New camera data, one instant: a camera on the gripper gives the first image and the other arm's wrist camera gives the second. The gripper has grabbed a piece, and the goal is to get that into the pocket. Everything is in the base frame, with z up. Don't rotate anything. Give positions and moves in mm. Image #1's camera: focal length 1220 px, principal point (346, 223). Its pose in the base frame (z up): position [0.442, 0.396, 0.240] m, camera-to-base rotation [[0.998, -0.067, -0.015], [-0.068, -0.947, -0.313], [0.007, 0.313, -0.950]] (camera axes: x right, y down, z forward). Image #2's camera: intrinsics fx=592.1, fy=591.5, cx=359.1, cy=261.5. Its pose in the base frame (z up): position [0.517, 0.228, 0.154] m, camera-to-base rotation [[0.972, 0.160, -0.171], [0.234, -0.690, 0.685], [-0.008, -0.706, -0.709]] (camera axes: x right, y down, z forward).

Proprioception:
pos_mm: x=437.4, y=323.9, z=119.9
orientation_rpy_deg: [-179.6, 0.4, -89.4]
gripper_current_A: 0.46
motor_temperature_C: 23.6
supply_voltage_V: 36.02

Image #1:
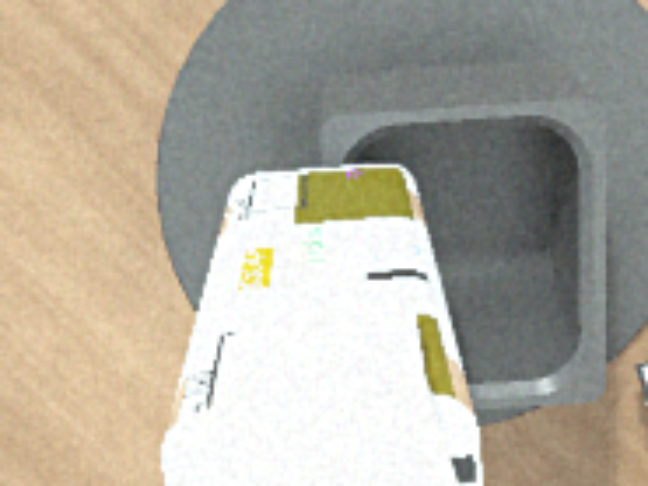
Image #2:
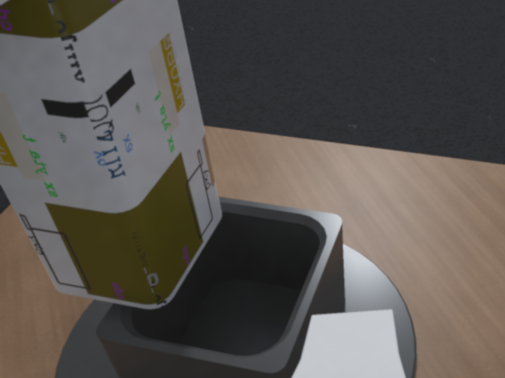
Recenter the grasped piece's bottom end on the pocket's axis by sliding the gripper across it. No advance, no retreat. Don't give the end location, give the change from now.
x=23.6, y=-0.1, z=0.0

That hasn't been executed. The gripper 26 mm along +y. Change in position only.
x=0.0, y=26.0, z=0.0
